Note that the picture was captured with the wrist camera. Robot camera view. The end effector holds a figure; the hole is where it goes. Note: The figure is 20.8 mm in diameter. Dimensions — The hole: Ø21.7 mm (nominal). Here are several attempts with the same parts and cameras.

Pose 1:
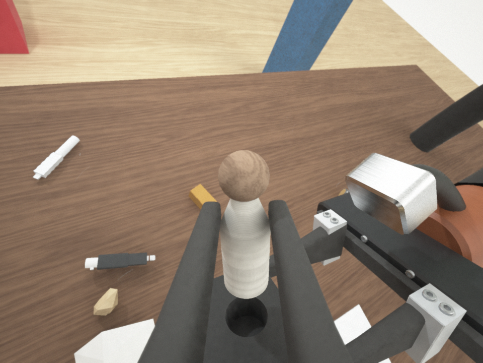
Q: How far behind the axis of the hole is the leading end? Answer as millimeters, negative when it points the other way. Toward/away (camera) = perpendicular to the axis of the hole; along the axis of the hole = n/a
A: 2
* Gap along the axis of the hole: 24 mm

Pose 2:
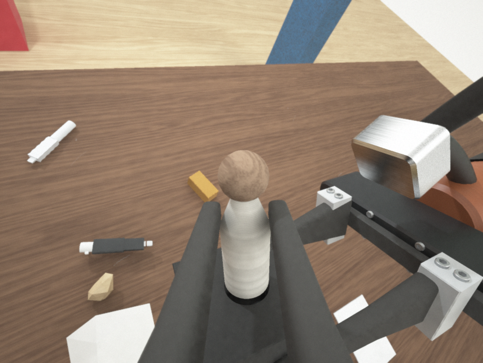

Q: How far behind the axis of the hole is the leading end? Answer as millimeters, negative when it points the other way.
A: 0
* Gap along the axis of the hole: 3 mm

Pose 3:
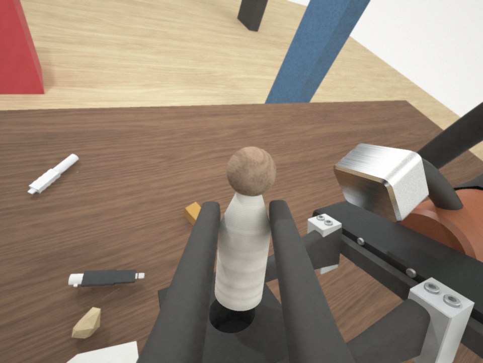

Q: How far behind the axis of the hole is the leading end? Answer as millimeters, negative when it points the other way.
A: -2
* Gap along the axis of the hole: 13 mm

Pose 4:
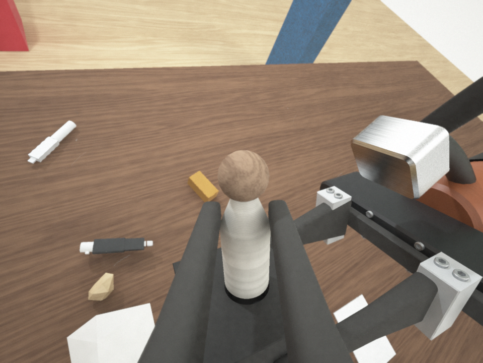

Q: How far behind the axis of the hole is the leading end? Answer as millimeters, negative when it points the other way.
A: 0
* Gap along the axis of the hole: 4 mm

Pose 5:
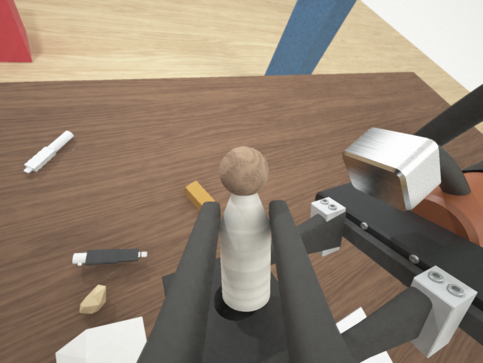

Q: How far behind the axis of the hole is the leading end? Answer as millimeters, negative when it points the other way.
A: -4
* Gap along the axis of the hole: 8 mm

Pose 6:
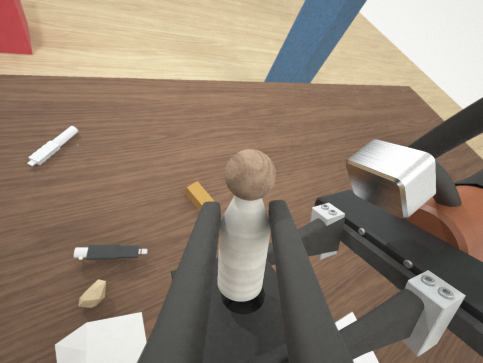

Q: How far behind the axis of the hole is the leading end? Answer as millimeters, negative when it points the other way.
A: -3
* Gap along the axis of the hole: 11 mm

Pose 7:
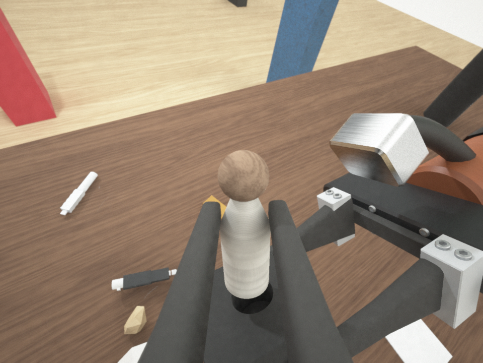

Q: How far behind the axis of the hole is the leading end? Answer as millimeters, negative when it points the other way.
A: -3
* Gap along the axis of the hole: 13 mm

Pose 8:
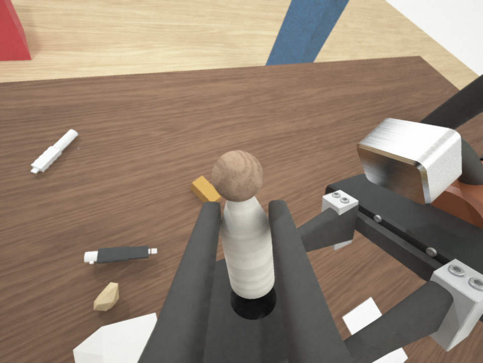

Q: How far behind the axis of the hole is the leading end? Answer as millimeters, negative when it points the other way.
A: 5
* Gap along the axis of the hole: 6 mm
